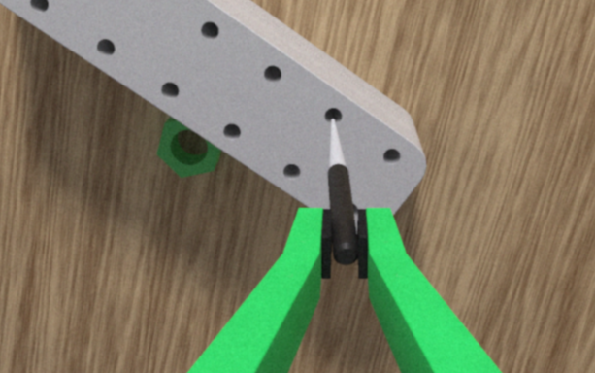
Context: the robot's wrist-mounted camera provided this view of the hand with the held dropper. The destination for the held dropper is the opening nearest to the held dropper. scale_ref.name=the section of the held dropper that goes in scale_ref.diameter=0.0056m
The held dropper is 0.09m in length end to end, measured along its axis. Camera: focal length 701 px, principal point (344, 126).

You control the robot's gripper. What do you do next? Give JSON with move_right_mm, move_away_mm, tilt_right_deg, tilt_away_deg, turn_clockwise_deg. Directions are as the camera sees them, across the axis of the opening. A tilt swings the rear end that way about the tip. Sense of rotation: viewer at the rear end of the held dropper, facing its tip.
{"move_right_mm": 0.1, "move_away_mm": 0.4, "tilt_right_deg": -3, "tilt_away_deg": -5, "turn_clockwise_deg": 0}
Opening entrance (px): (333, 116)
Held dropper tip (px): (332, 120)
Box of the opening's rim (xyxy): [324, 107, 342, 124]
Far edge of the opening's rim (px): (332, 124)
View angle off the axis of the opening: 15.7 degrees
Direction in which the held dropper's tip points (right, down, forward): [-0.05, -0.38, 0.93]
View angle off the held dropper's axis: 21.7 degrees
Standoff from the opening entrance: 7.0 mm
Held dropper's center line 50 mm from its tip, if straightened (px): (330, 167)
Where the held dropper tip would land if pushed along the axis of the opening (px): (333, 115)
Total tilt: 6.3 degrees
